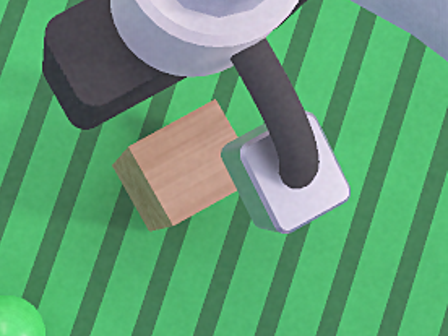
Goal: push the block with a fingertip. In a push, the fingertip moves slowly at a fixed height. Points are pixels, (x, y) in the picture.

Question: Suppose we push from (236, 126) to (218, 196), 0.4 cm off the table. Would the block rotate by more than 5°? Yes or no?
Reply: Yes
